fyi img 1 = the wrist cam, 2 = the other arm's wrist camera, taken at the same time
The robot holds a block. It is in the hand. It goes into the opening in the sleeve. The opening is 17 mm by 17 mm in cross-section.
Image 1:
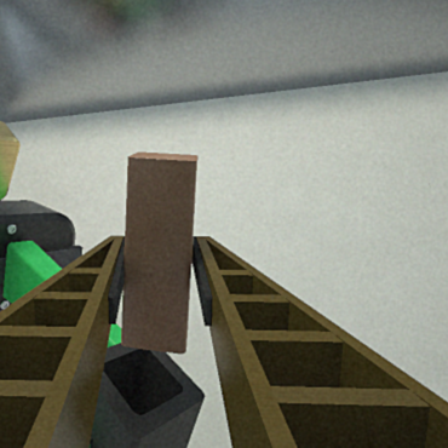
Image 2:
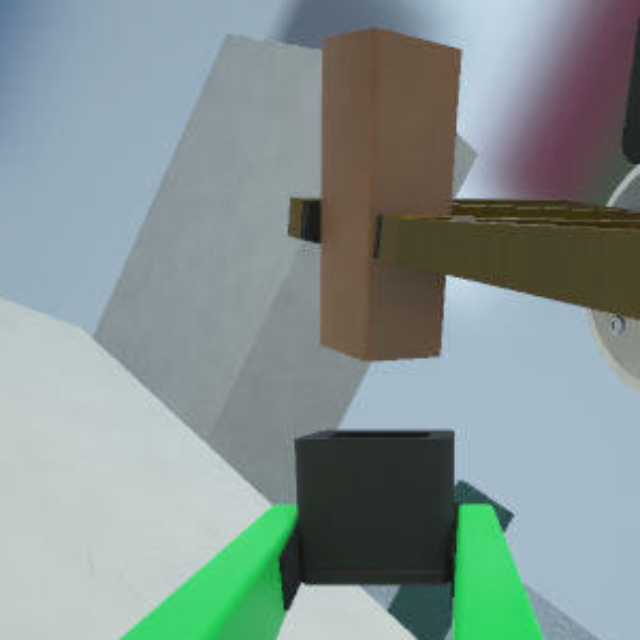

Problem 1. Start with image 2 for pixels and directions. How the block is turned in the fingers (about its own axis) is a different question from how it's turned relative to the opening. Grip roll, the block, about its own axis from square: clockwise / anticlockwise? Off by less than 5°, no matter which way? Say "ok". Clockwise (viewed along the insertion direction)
clockwise
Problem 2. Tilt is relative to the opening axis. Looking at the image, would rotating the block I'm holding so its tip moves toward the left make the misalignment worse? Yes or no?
Yes
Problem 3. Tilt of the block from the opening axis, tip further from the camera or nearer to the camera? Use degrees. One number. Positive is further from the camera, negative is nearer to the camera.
13
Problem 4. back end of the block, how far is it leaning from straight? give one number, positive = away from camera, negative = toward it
-13°
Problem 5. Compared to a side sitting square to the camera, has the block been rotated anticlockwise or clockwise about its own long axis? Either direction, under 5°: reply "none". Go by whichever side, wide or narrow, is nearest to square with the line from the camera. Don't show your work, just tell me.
anticlockwise
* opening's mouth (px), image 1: (142, 377)
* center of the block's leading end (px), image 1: (156, 331)
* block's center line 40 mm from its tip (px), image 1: (163, 176)
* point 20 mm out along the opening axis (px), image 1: (162, 312)
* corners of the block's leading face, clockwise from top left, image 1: (132, 312), (188, 318), (186, 355), (119, 345)
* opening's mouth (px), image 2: (381, 434)
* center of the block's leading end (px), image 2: (380, 350)
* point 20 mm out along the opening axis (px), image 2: (378, 316)
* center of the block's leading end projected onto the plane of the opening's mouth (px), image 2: (381, 434)
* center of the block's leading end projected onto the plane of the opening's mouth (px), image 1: (142, 377)
